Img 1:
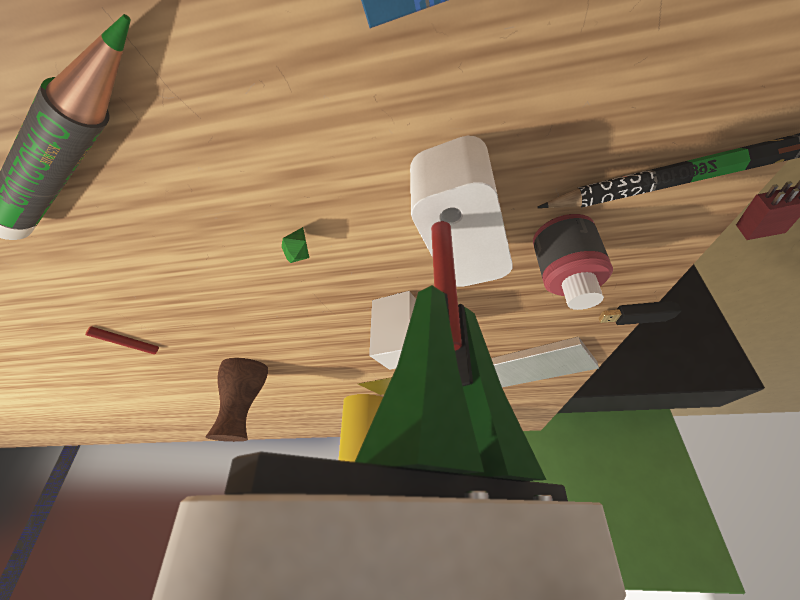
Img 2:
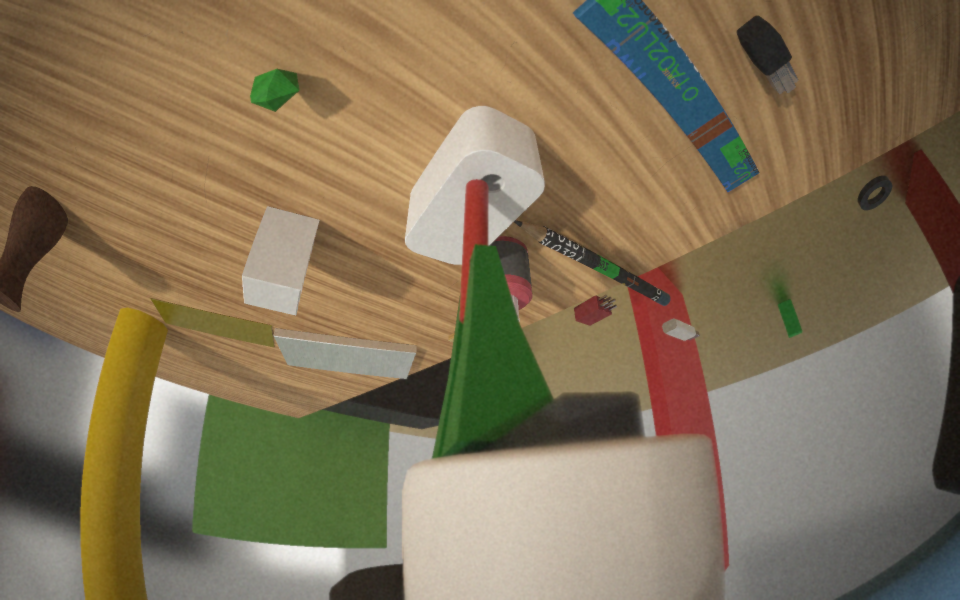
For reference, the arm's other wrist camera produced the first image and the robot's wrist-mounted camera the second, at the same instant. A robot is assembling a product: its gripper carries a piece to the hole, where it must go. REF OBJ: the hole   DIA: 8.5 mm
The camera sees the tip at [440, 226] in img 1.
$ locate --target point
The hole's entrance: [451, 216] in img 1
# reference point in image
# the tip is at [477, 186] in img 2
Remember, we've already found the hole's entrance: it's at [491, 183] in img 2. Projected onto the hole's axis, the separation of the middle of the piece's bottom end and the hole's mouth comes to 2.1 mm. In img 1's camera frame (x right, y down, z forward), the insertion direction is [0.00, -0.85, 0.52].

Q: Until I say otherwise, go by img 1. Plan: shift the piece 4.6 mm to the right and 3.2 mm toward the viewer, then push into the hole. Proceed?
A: No. Swing the piece's rear end 2° toward the viewer, pivoting on its tip. Then make that move, and push it straight in.
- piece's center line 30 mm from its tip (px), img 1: [445, 288]
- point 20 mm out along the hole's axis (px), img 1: [455, 254]
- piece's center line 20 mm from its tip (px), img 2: [475, 228]
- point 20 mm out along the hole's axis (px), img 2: [494, 224]
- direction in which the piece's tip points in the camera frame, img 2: [0.01, -0.88, 0.48]
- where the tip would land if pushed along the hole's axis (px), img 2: [476, 182]
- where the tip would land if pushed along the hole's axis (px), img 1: [440, 223]
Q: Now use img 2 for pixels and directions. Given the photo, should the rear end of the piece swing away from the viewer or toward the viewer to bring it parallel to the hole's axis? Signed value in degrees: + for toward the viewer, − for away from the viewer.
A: +1
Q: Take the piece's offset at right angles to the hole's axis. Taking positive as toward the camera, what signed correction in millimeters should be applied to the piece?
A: -1.1 mm
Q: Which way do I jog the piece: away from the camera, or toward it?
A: away
